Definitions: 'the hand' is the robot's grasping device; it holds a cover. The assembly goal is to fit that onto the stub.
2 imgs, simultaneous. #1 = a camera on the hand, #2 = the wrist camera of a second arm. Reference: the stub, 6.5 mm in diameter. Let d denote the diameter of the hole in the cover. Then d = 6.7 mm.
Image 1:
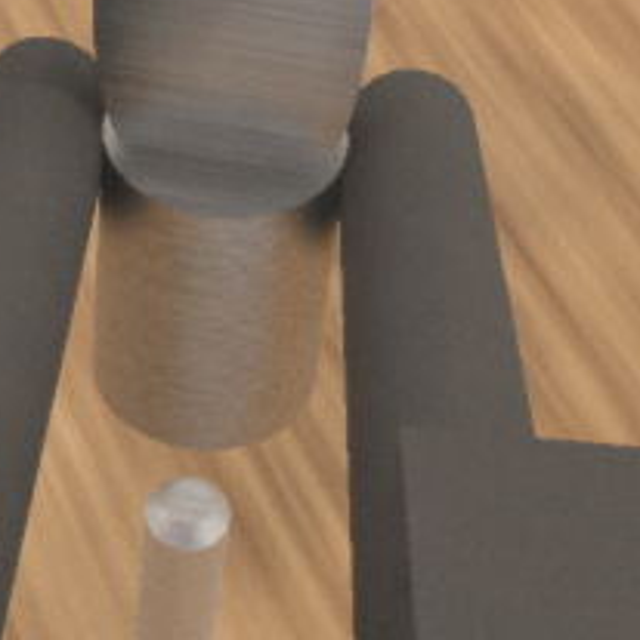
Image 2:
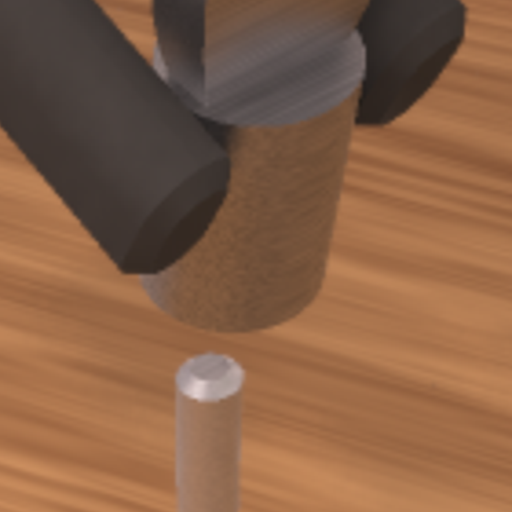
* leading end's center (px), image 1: [204, 363]
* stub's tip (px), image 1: [188, 502]
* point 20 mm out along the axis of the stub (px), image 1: [207, 338]
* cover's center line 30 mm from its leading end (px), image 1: [233, 49]
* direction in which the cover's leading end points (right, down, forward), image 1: [-0.08, 0.84, 0.53]
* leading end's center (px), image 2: [230, 267]
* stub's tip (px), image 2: [209, 367]
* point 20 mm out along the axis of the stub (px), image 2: [212, 200]
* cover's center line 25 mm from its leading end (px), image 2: [261, 31]
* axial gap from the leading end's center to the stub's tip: 14 mm
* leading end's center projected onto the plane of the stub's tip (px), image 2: [227, 380]
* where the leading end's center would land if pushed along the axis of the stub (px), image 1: [192, 474]

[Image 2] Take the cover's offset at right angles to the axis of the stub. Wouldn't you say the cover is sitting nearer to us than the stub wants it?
Yes

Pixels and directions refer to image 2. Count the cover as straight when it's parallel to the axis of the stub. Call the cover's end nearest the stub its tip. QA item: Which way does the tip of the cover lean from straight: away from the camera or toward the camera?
The tip leans 3° away from the camera.

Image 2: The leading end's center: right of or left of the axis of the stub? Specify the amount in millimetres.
right, 2 mm

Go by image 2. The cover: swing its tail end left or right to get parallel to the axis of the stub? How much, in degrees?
left, 4 degrees

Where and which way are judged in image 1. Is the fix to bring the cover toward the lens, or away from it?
Toward the lens, 2 mm.

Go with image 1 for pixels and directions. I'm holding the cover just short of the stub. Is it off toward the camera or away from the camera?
It's off away from the camera.
